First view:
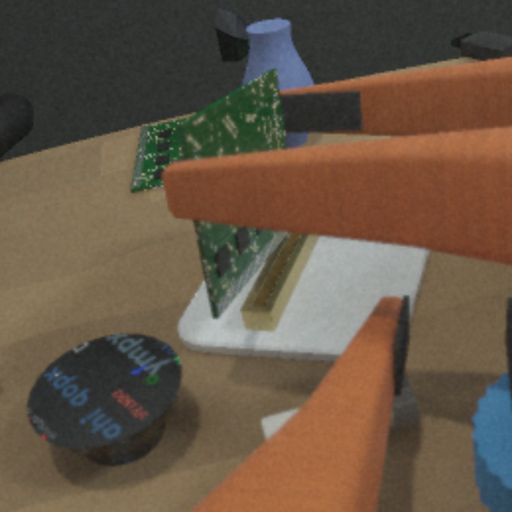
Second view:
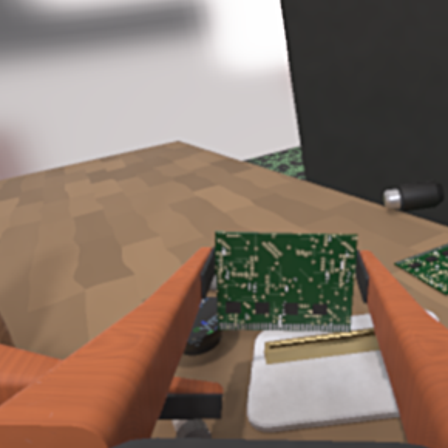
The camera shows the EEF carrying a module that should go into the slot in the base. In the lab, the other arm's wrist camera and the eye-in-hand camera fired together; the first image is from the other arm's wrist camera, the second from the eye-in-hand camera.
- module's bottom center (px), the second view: (284, 330)
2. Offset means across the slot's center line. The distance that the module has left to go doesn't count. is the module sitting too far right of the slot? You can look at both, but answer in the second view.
no
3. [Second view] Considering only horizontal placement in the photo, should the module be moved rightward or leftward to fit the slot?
It should be moved rightward.
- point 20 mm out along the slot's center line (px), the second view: (332, 303)
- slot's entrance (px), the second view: (336, 337)
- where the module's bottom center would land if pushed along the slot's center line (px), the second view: (286, 343)
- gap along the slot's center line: 7.8 mm
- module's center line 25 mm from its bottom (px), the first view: (246, 185)
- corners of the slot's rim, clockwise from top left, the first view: (314, 188), (324, 188), (263, 305), (251, 305)
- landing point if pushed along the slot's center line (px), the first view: (264, 287)
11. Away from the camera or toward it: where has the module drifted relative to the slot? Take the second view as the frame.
Away from it
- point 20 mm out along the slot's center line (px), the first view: (281, 186)
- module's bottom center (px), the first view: (259, 266)
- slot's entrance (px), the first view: (291, 240)
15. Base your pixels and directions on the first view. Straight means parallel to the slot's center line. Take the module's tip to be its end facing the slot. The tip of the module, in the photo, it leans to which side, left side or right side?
left
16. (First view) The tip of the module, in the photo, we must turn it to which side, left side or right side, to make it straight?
right
